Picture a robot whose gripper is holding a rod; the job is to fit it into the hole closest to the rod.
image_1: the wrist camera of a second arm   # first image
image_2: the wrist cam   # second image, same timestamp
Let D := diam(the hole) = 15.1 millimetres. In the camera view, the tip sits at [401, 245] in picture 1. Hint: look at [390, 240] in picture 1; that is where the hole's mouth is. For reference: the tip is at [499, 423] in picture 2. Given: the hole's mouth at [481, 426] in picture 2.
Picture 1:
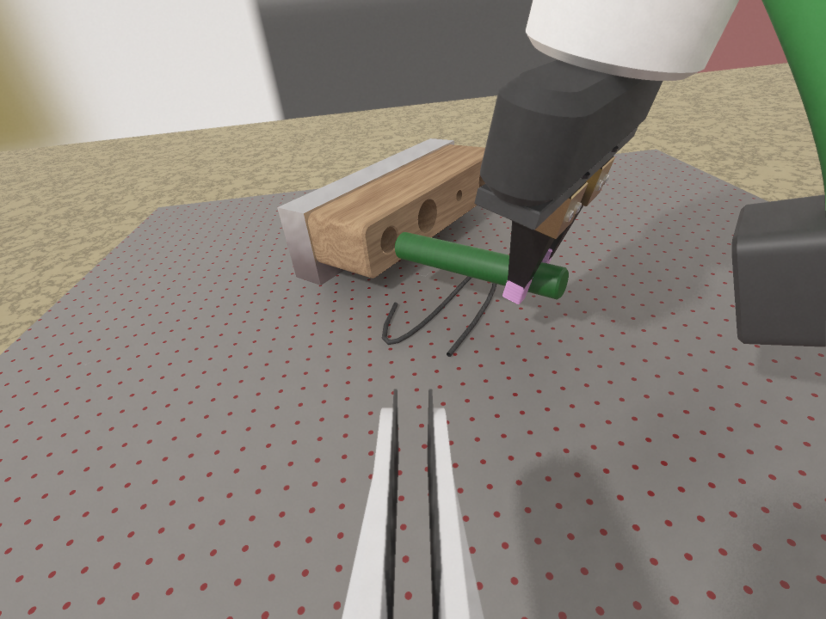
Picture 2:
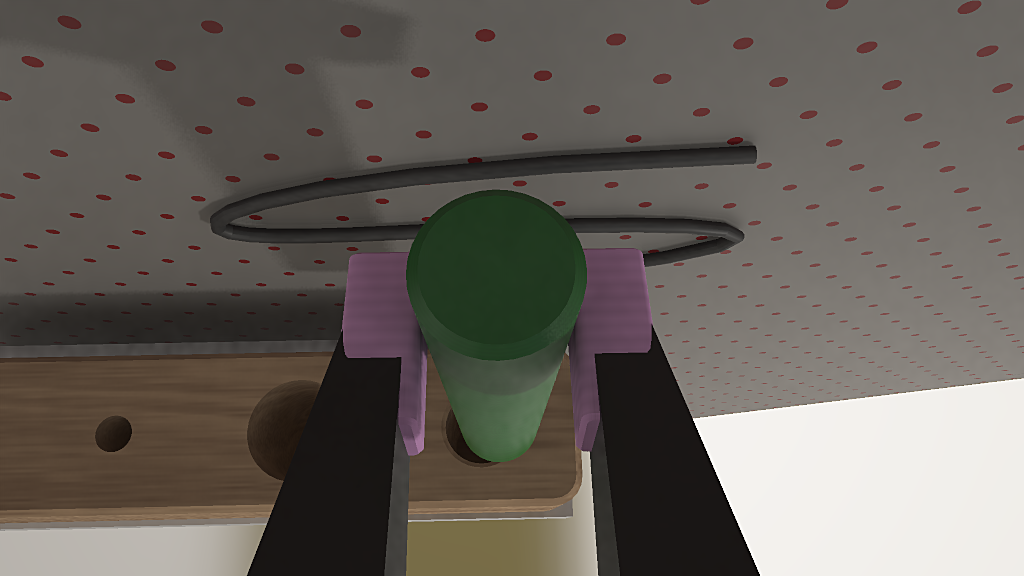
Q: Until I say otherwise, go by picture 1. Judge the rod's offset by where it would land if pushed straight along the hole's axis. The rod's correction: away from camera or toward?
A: Away from the camera.
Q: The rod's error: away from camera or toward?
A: Toward the camera.
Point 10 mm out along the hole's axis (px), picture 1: [404, 243]
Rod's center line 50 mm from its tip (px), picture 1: [482, 264]
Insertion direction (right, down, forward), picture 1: [-0.81, -0.27, 0.52]
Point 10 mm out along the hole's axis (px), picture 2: [480, 419]
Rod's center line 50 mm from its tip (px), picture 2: [498, 371]
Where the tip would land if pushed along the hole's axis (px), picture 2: [499, 431]
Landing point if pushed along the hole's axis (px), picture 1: [385, 241]
